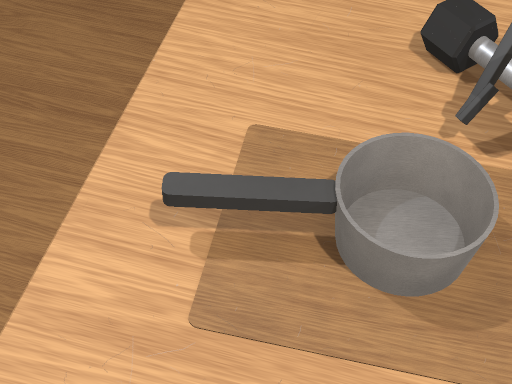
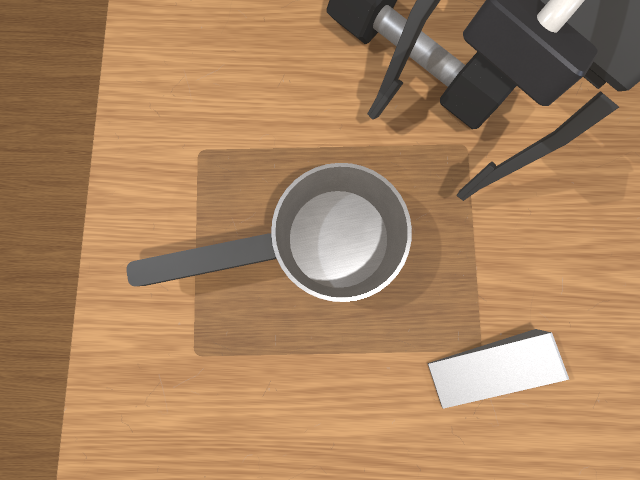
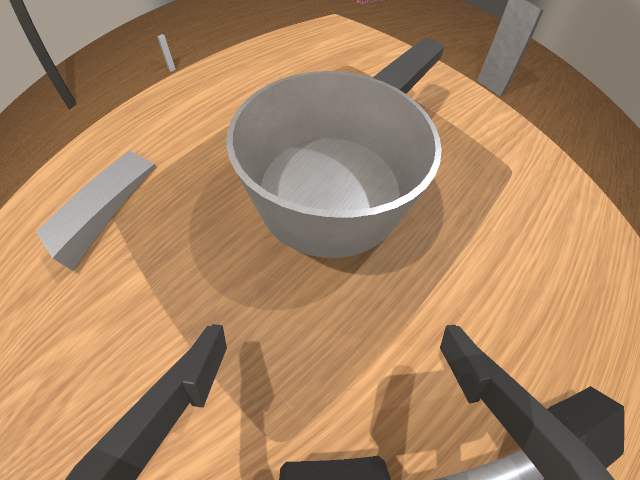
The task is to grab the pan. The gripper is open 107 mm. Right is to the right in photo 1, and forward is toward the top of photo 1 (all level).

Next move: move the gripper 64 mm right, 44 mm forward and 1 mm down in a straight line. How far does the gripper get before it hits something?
About 60 mm
